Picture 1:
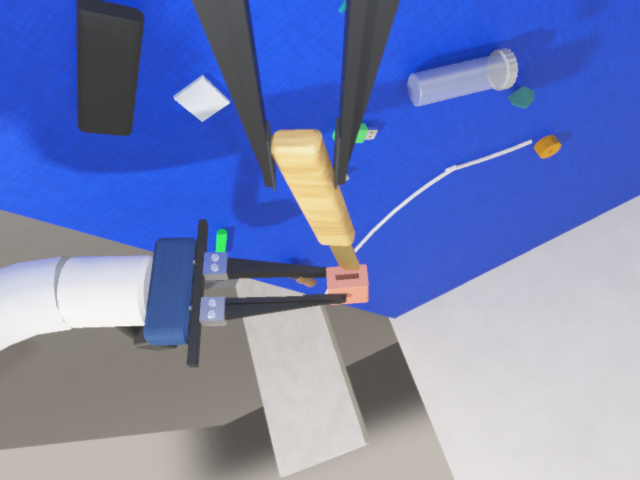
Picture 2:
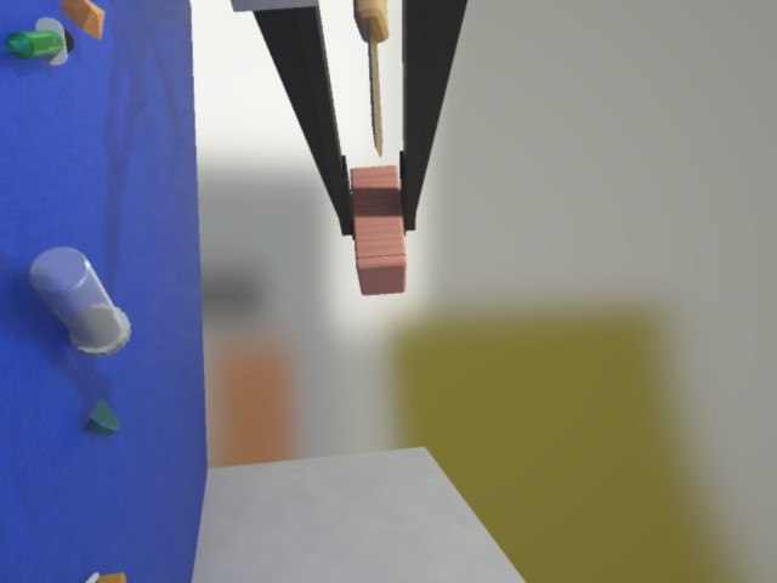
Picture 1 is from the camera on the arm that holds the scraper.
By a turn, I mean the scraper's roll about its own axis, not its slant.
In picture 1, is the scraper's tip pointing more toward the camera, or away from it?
Away
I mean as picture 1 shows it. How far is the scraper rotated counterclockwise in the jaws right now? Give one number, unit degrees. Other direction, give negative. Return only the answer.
-11
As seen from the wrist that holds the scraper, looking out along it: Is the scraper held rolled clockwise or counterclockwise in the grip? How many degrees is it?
Clockwise, 11 degrees
